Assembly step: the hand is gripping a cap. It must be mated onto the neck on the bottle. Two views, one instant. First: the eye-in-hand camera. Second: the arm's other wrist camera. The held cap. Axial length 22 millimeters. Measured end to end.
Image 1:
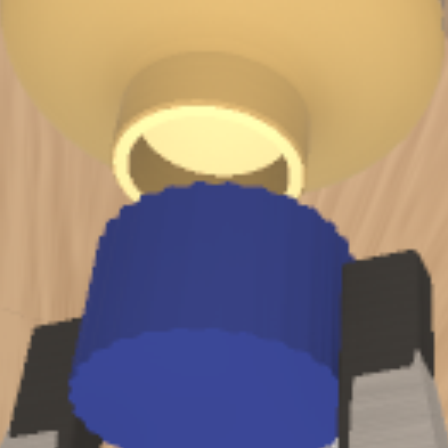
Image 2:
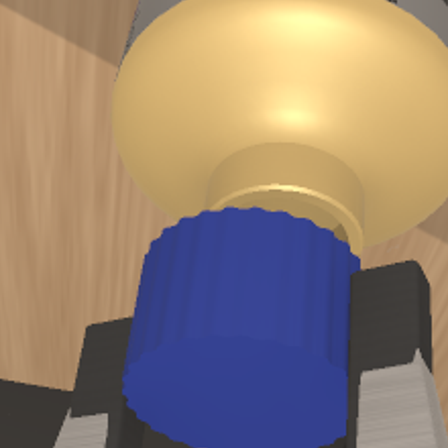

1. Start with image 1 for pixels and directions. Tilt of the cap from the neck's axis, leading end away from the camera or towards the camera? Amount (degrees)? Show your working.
If it were straight, the cap would be seen about 53° from end-on
It's seen about 53° from end-on
Its rear end leans 53 - 53 = 0°
Answer: 0°
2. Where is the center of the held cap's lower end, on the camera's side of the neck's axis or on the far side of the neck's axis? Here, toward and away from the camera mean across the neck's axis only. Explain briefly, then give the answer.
Image 1: leading end at (227, 266), neck at (209, 172)
Image 2: leading end at (254, 280), neck at (281, 242)
Let g be the gap along the axis, d the offset away from image 1's camera, and s the offset to the right in image 1
s ≈ 4.1 mm
In image 1 it looks 12.2 mm out along the axis: 0.75 g + 0.66 d - 0.01 s = 12.2
In image 2 it looks 6.2 mm out along the axis: 0.78 g - 0.63 d - 0.03 s = 6.2
Solving: g = 12.0 mm, d = 4.9 mm
Answer: far side
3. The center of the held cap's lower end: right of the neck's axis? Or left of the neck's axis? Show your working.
Leading end at (227, 266), neck at (209, 172)
Gap along the axis ≈ 12.1 mm
Pushed straight on, it lands at (235, 198)
Its miss has a component of 29.1 px right
Scale that way ≈ 7.18 px/mm
Offset = 29.1 / 7.18 = 4.1 mm
Answer: right
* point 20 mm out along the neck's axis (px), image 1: (193, 289)
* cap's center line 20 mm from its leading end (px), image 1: (213, 394)
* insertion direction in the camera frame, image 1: [0.00, -0.77, 0.64]
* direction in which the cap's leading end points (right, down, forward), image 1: [0.00, -0.76, 0.64]
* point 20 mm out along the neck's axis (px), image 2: (273, 342)
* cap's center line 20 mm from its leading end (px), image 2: (243, 391)
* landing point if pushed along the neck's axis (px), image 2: (260, 221)
